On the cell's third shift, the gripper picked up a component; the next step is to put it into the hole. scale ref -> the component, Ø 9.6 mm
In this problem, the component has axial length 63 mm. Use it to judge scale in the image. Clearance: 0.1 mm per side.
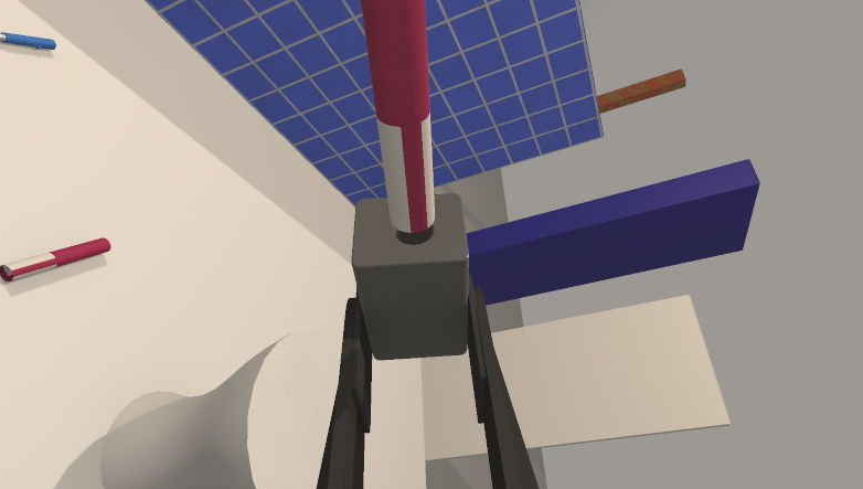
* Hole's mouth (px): (414, 230)
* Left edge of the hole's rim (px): (394, 232)
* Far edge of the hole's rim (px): (413, 217)
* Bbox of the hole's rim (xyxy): [394, 217, 434, 244]
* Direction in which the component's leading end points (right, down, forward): [0.02, 0.67, 0.74]
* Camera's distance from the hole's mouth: 12.6 cm
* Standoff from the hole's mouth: 14 mm
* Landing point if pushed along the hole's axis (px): (416, 260)
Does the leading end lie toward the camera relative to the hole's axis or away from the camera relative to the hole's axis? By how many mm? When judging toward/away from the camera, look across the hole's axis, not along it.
10 mm toward
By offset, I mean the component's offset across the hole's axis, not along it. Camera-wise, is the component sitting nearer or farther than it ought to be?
nearer
